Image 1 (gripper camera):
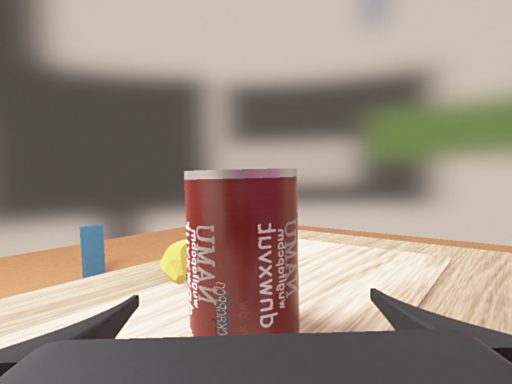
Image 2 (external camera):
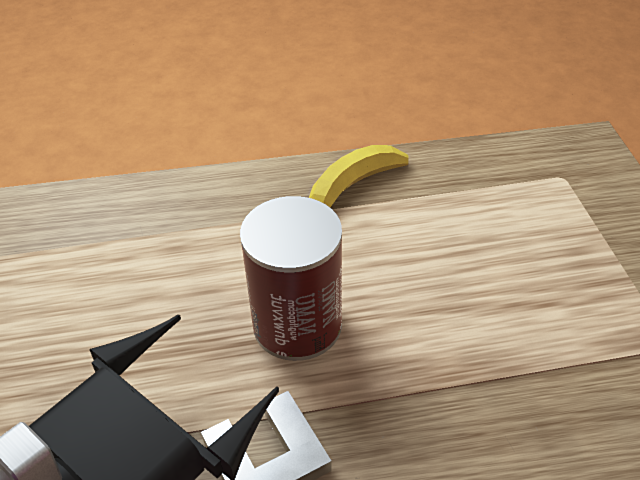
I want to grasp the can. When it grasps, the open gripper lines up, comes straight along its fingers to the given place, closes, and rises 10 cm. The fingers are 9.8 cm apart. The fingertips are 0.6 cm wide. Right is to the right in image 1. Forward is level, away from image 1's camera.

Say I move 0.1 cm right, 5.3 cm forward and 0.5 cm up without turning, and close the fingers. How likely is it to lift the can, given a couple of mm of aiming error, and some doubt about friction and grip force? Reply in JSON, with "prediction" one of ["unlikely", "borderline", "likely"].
{"prediction": "unlikely"}
